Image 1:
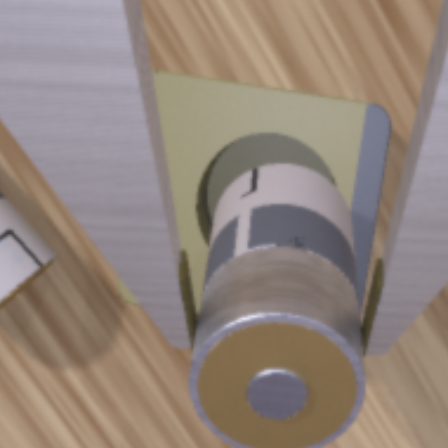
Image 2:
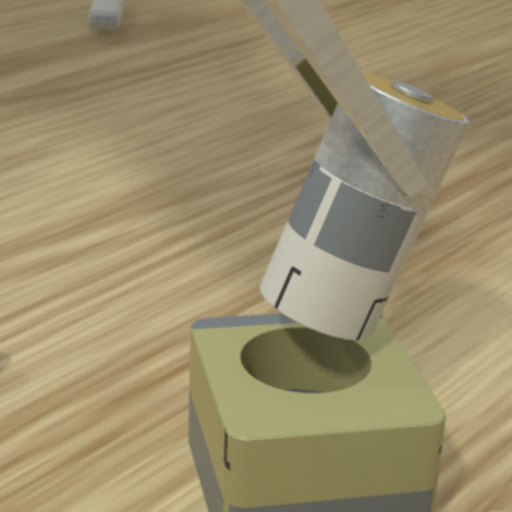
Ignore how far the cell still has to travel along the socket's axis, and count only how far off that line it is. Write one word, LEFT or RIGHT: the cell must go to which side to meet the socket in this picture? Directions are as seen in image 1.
LEFT
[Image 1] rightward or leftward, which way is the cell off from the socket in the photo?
rightward
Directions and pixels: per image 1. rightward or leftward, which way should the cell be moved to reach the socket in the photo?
leftward
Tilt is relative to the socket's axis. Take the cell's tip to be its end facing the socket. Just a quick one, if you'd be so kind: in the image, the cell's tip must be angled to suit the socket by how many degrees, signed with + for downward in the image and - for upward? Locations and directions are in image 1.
+21°
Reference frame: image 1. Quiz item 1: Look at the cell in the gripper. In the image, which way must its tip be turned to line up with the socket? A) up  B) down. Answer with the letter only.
B
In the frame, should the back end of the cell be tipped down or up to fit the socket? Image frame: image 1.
up
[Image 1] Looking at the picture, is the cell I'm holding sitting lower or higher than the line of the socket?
lower
